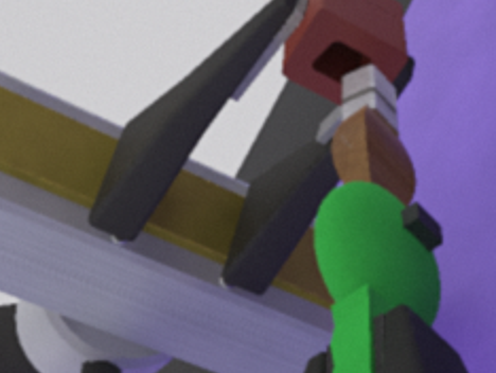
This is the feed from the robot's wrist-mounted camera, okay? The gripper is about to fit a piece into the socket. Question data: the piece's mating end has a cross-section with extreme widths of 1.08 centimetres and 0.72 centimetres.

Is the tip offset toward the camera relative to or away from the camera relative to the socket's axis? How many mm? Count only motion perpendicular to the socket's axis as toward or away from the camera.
Toward, 0.2 mm

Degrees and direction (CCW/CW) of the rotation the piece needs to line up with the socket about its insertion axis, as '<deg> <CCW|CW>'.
19.9 CCW

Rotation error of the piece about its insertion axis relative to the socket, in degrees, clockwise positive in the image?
+19.9

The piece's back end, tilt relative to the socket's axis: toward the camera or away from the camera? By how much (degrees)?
0.0°

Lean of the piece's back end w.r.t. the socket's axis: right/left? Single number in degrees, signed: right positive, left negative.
0.0

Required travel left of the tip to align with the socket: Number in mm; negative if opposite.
5.3

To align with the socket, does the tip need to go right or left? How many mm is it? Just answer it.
Left, 5.3 mm

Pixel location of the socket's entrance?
(344, 65)

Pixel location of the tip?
(370, 86)

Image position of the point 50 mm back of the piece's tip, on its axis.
(378, 241)

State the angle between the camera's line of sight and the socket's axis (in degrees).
28.4°

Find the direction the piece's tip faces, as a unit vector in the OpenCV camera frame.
[-0.04, -0.64, 0.76]

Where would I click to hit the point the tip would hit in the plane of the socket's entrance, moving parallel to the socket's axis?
(369, 64)

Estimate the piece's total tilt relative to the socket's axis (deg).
0.0°
